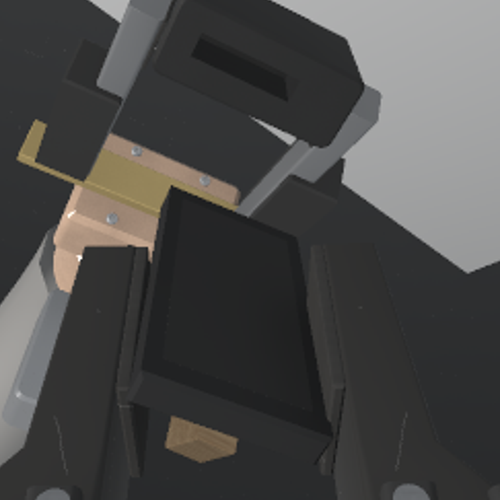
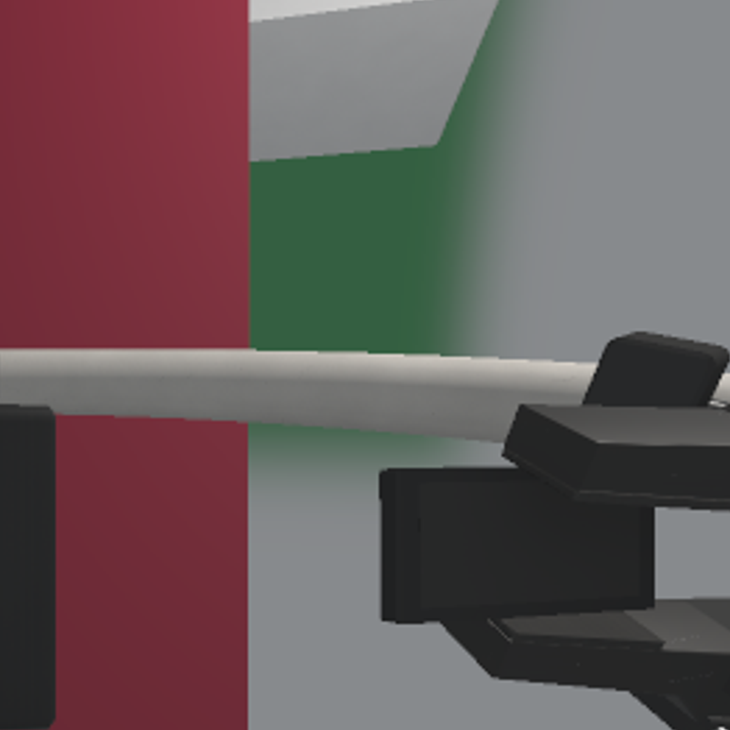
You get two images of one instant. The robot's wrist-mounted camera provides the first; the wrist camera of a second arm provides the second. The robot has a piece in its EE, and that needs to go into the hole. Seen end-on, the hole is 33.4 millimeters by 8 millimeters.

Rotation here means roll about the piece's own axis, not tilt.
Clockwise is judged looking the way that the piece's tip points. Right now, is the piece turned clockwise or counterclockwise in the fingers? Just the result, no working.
Clockwise

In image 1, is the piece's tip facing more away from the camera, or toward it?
Away

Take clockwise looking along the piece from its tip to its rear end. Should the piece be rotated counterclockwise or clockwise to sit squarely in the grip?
Clockwise
